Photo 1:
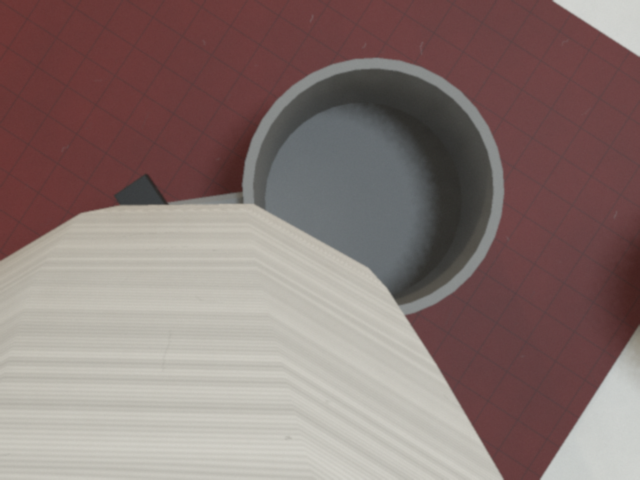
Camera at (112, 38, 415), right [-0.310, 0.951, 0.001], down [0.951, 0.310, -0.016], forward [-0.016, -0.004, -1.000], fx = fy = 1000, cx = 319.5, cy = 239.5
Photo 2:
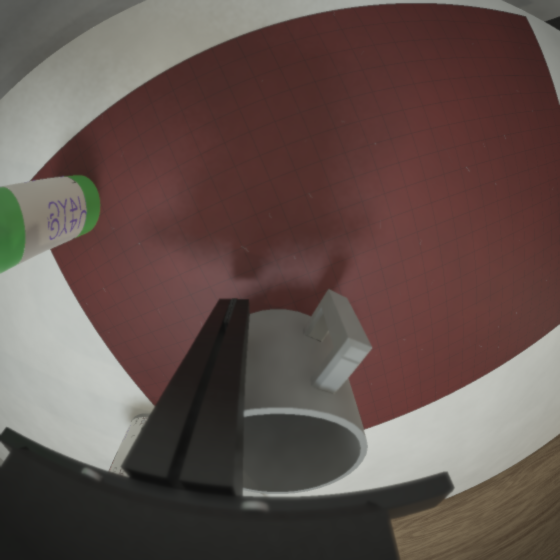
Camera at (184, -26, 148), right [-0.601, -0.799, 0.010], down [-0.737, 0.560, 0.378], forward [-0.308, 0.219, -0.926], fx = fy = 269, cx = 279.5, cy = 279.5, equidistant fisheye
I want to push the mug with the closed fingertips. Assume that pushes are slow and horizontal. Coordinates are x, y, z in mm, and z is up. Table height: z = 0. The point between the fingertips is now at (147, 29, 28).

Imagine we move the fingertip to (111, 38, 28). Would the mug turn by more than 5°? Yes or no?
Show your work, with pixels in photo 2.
The push goes from (235, 305) to (263, 358).
In photo 2, it goes mostly down.
The center of mass is at (282, 391). Projected to the push's height, it's at (281, 385).
The push's line passes through the center of mass.
Pushing down, through the center of mass, slides it with almost no turn.
Answer: No

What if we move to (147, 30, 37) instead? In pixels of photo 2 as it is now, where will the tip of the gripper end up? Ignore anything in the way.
(230, 315)

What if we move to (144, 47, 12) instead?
(218, 313)
